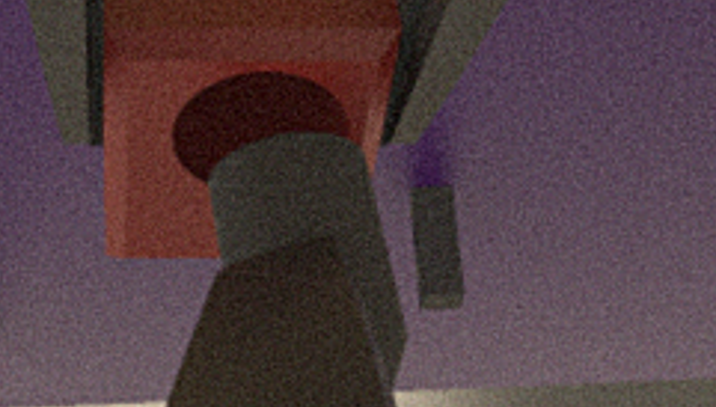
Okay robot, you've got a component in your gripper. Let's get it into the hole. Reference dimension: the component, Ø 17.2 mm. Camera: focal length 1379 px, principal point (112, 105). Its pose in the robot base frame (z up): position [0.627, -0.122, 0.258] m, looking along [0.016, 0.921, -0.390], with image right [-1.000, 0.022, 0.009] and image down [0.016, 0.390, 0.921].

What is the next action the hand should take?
Swing the component's rear end 4° to the left and 14° nearer to the camera, pivoting on its leading end. Move the component 2.4 mm to the left and 3.6 mm nearer to the camera. Then push it straight in.
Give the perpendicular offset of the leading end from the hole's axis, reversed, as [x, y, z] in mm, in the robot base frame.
[2.9, -3.0, -1.2]
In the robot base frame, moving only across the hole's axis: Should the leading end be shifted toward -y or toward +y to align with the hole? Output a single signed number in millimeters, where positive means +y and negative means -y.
-3.0
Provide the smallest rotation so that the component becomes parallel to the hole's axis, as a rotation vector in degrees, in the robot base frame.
[13, 6, 2]
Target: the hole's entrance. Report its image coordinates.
(259, 135)
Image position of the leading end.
(286, 170)
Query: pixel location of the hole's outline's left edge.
(172, 144)
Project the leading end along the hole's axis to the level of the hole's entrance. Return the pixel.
(284, 155)
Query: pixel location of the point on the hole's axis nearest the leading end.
(261, 150)
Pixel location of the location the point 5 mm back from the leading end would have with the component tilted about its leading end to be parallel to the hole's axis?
(290, 205)
